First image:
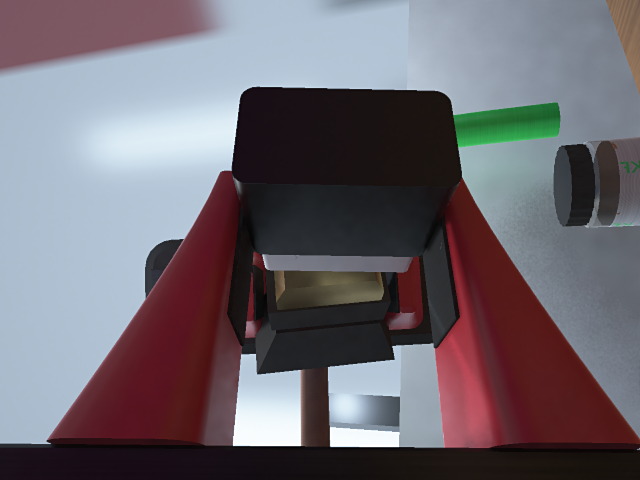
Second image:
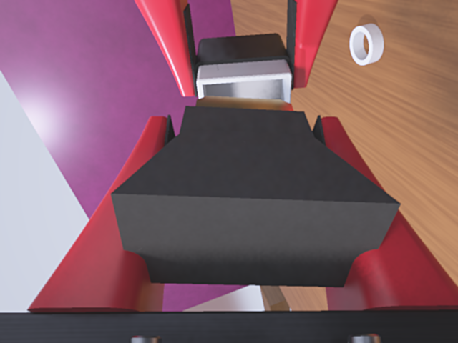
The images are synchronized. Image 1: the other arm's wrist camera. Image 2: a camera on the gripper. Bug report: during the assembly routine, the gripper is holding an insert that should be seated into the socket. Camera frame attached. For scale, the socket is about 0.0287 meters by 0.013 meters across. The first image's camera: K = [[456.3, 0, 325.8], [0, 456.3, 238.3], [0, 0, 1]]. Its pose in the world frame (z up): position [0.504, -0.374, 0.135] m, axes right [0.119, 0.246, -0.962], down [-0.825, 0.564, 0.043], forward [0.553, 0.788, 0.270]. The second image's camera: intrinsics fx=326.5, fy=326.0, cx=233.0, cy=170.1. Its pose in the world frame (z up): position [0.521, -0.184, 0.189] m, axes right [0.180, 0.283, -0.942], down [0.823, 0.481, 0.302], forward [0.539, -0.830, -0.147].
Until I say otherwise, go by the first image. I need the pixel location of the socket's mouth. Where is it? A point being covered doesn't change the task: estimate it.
(336, 239)
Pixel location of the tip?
(328, 266)
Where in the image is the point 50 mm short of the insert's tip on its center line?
(323, 328)
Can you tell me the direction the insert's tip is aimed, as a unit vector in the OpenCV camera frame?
[0.03, -0.49, -0.87]
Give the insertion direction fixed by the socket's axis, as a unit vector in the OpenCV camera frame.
[0.02, -0.45, -0.89]
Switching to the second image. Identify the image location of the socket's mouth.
(245, 98)
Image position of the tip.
(242, 112)
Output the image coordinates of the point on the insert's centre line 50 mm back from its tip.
(250, 230)
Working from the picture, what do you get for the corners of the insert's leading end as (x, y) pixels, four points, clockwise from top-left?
(206, 95), (280, 99), (275, 127), (206, 124)
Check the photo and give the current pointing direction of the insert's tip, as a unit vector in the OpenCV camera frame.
[-0.01, -0.61, 0.79]
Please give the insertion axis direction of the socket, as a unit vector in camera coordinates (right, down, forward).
[-0.03, -0.64, 0.77]
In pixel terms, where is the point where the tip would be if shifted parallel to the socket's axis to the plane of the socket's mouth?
(240, 94)
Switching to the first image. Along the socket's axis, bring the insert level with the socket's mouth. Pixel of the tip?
(330, 245)
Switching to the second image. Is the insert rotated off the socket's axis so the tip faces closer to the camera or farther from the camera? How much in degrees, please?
farther, 3 degrees
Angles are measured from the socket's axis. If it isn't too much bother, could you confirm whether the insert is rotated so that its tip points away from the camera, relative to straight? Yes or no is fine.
Yes
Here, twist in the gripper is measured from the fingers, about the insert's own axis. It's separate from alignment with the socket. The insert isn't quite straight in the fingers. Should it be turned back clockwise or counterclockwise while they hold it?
It should be turned back counterclockwise, 3 degrees.
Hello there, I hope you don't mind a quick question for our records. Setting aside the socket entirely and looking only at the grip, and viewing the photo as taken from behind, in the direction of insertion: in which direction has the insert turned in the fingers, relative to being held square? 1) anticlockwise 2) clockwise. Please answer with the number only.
2
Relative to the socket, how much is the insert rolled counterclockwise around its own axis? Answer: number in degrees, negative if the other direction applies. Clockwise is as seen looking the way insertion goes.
-7
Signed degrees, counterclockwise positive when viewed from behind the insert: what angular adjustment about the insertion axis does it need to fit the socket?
+7
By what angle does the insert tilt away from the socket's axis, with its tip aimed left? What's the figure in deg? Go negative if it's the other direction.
-1
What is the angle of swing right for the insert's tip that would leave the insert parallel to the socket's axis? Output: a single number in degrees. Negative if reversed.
-1
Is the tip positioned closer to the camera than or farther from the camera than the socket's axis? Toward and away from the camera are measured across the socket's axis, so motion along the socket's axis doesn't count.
closer
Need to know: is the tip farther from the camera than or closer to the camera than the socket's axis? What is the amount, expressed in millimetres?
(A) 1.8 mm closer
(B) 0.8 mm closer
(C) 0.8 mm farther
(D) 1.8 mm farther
A
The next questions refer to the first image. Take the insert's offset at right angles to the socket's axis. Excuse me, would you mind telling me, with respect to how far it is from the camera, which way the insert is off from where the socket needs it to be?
Too near the camera
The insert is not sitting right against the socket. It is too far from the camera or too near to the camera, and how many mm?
Too near to the camera, by 1.9 mm.
